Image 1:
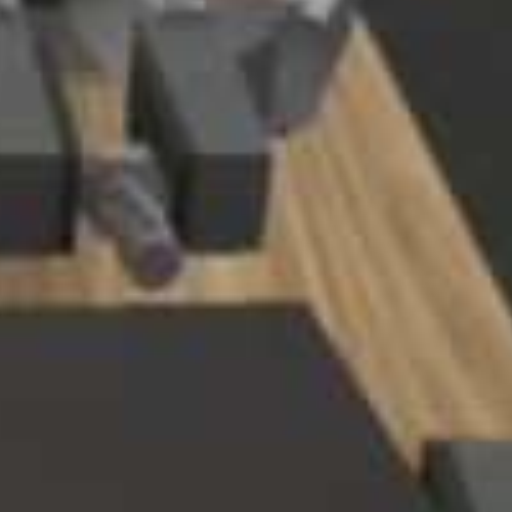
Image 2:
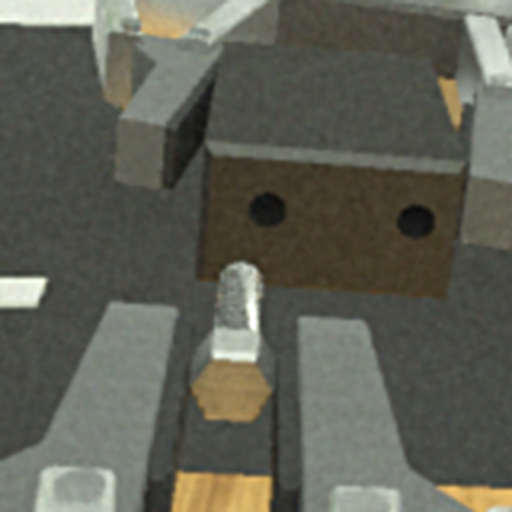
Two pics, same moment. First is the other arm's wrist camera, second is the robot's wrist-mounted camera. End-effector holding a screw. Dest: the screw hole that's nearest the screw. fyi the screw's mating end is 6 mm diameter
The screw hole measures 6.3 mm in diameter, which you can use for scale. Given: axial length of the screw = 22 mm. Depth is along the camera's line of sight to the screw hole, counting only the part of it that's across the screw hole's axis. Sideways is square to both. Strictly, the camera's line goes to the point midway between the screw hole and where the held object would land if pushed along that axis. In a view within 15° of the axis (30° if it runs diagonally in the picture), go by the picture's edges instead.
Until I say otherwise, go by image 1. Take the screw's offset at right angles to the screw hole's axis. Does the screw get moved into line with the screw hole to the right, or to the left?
left

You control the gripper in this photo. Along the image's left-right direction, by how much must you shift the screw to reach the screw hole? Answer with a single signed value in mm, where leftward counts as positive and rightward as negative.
+4 mm

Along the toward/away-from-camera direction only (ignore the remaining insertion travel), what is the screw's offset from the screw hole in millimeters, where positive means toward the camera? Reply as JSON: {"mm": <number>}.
{"mm": 1}
